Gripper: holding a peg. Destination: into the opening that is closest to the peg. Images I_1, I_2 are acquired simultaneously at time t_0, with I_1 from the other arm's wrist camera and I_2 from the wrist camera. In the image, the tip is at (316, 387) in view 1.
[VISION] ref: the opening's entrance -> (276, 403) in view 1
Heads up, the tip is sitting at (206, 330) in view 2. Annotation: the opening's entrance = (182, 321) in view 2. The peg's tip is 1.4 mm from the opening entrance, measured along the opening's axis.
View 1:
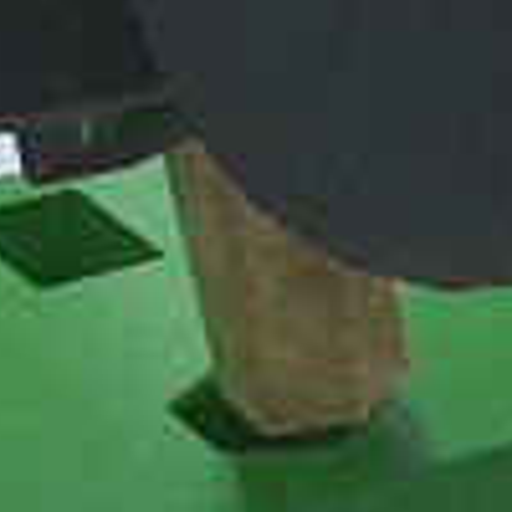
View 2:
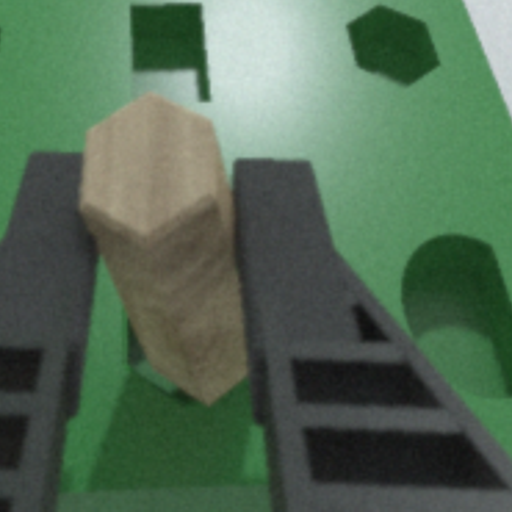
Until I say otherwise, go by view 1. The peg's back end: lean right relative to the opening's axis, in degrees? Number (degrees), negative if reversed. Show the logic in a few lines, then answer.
Tip at (316, 387)
10 mm back along its center line: (295, 288)
If it were straight, that would be at (312, 280)
The difference has a component of 18.0 px left
At about 12.14 px/mm, that's 18.0 / 12.14 = 1.5 mm
Its back end leans asin(1.5 / 10) = 9° that way, so its tip points right
So: -9

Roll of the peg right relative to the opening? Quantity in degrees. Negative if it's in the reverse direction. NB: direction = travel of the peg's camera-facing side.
-3

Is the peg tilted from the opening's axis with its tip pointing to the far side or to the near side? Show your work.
If it were straight, the peg would be seen about 62° from end-on
It's seen about 57° from end-on
Its back end leans 62 - 57 = 5° to the near side, so its tip points to the far side
So: far side

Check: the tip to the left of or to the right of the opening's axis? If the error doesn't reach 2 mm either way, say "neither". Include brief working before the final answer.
Tip at (316, 387), opening at (276, 403)
Gap along the axis ≈ 1.4 mm
Pushed straight in, it lands at (316, 401)
Its miss has a component of 40.5 px right
Scale that way ≈ 11.86 px/mm
Offset = 40.5 / 11.86 = 3.4 mm
So: right
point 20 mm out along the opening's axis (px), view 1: (267, 187)
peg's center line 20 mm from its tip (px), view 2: (181, 259)
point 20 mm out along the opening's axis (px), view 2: (185, 246)
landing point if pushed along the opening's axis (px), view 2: (205, 334)

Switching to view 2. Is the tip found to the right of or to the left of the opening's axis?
right

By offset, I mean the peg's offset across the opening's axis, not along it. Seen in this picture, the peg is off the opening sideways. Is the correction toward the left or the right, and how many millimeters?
Toward the left, 3.2 mm
